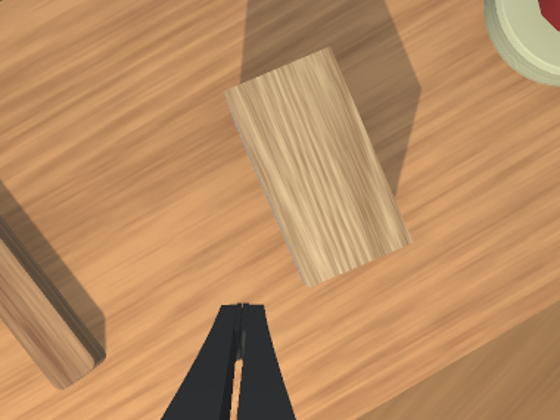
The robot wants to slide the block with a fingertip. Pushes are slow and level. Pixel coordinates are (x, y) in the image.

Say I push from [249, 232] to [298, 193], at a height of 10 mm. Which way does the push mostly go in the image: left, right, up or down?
right

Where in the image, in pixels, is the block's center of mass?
[314, 177]

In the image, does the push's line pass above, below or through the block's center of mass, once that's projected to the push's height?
Through it

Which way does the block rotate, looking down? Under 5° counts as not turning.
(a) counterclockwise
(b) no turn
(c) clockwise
b
